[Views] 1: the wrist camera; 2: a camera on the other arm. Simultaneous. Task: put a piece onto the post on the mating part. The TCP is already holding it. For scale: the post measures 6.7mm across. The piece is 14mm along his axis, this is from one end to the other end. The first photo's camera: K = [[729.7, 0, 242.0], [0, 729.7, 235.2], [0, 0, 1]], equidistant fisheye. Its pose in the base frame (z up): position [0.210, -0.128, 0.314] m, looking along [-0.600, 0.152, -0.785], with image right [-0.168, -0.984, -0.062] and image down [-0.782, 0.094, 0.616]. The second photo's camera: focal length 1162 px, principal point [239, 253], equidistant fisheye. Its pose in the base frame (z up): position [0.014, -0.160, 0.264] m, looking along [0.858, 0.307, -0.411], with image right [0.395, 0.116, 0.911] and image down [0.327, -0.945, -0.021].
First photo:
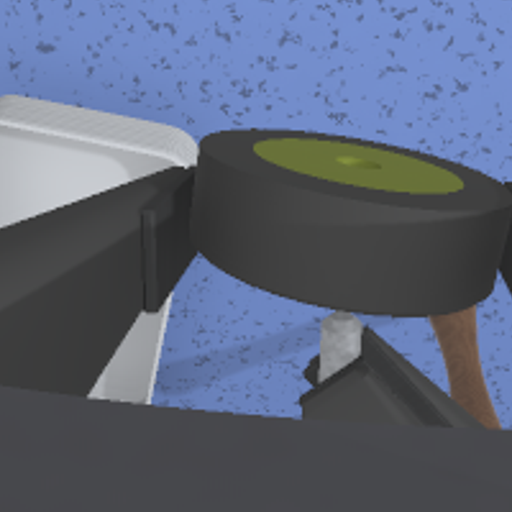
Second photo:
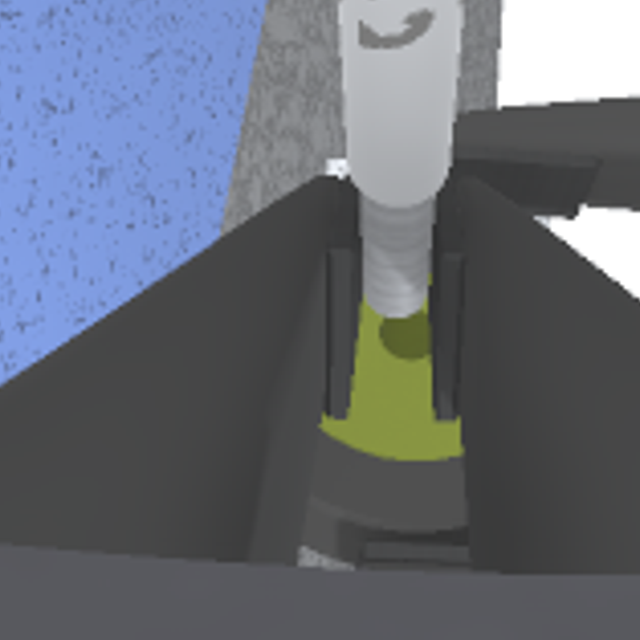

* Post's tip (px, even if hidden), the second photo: [395, 294]

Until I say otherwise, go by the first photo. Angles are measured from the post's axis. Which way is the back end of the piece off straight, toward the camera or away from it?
Away from the camera, by 5°.

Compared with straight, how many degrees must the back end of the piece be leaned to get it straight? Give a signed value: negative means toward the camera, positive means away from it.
-5°

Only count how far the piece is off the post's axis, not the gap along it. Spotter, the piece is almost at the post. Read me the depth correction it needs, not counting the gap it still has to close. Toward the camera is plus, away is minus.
-2 mm

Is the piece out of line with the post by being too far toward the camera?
Yes
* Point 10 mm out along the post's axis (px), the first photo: [345, 259]

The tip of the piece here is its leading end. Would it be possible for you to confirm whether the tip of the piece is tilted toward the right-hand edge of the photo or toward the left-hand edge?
It is tilted toward the left-hand edge.
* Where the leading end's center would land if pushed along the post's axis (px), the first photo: [339, 321]
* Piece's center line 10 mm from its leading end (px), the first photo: [354, 191]
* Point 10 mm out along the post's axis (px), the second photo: [394, 330]
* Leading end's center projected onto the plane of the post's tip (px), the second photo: [411, 291]
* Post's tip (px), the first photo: [342, 316]
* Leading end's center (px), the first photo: [342, 254]
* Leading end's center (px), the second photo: [409, 333]

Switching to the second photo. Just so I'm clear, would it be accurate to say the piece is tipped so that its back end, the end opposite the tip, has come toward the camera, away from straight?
Yes

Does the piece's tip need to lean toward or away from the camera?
It needs to lean toward the camera.
